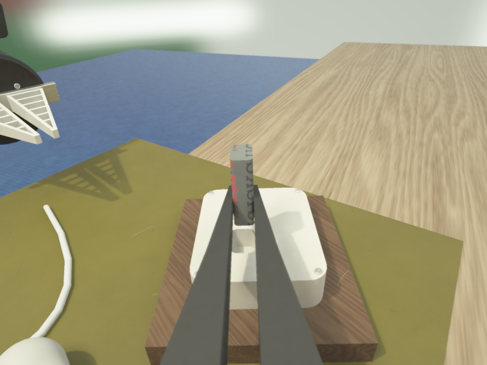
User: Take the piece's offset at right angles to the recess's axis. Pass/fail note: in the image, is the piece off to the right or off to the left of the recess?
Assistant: Off to the right

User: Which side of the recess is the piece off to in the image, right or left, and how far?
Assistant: Right, 1.5 mm
